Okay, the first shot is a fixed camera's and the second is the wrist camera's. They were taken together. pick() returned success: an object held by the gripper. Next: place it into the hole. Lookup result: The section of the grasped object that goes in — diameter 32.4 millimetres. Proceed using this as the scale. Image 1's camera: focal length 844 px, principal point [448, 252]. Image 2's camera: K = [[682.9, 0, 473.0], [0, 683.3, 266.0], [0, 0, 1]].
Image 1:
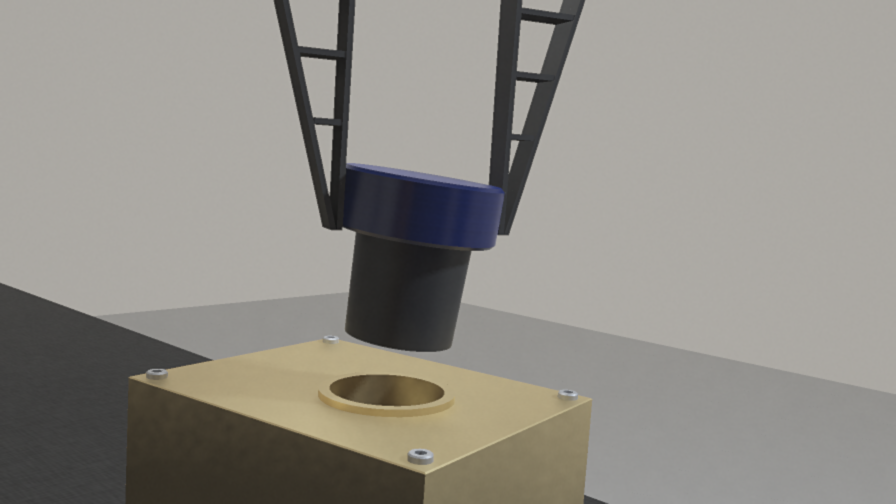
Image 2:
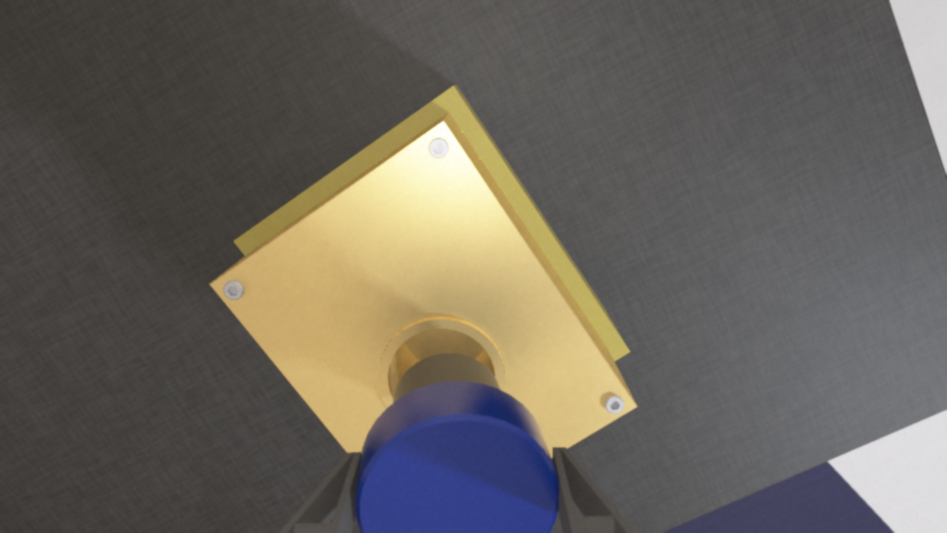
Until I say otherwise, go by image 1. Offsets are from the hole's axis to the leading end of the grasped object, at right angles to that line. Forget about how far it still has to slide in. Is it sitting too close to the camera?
No
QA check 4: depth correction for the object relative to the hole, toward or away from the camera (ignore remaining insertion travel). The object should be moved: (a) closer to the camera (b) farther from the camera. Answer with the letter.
a
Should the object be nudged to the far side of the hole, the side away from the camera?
No
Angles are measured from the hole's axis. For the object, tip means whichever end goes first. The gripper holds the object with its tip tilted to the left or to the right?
The tip is tilted to the left.
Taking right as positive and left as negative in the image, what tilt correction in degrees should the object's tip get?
5.6°
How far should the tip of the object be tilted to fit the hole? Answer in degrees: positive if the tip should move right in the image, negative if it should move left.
+5.6°
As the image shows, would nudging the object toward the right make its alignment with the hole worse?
Yes
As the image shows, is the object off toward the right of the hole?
Yes
